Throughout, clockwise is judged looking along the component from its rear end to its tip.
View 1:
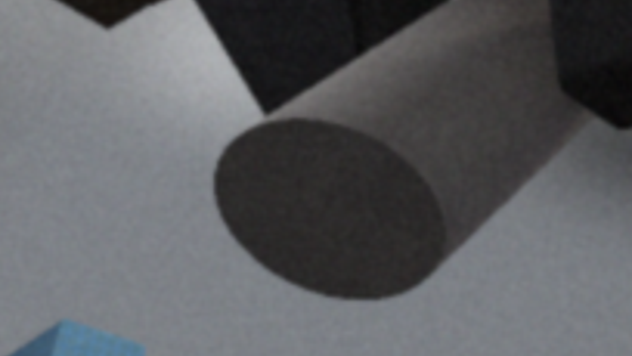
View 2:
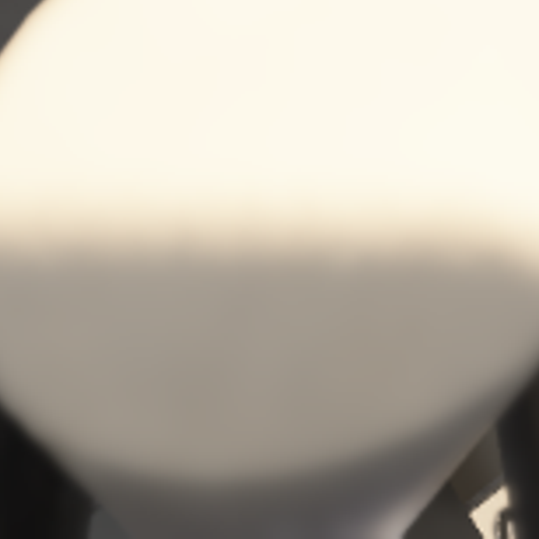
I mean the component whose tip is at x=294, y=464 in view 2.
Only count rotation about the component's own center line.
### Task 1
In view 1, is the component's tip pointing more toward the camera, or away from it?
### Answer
Toward
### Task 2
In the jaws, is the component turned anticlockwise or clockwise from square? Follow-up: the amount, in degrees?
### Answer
31° anticlockwise
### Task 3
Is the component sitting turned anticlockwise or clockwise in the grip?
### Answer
Anticlockwise
